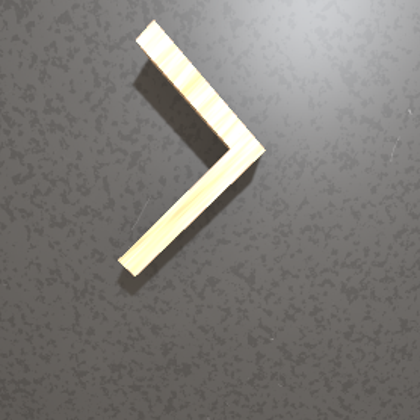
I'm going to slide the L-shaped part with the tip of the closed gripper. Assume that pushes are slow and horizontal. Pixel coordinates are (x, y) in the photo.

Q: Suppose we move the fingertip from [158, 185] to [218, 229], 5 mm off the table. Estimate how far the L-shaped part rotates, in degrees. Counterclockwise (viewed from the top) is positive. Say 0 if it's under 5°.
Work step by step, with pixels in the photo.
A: In the photo, it goes mostly right.
The center of mass is at [194, 162].
The push's line passes below the center of mass.
Pushing right, below the center of mass, turns it counterclockwise.
Answer: 28
